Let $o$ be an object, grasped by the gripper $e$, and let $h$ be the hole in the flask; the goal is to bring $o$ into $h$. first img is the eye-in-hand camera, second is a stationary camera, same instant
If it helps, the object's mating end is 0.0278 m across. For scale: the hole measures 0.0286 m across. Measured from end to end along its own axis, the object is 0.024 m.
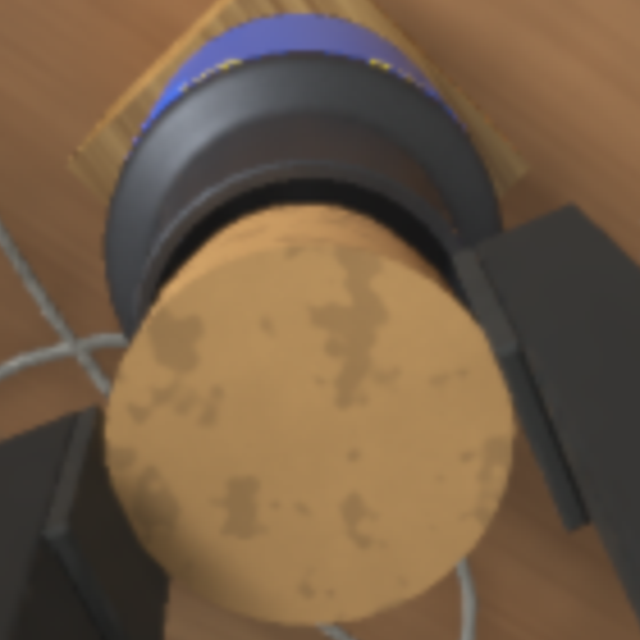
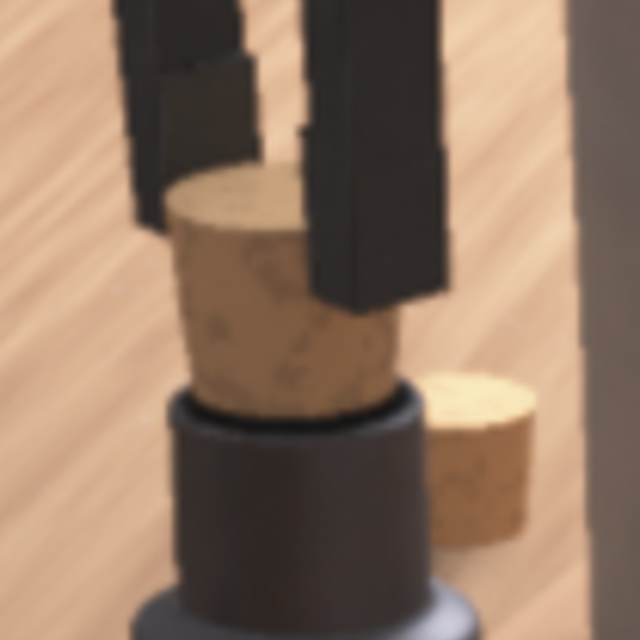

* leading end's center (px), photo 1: (305, 344)
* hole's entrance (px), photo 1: (309, 336)
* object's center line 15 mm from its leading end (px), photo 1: (308, 401)
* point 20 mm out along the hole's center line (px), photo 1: (313, 414)
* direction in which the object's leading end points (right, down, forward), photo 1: [0.02, -0.19, 0.98]
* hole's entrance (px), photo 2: (295, 398)
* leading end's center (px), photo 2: (293, 384)
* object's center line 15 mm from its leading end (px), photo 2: (289, 267)
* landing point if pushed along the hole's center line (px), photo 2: (293, 398)
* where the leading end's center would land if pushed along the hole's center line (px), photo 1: (305, 338)
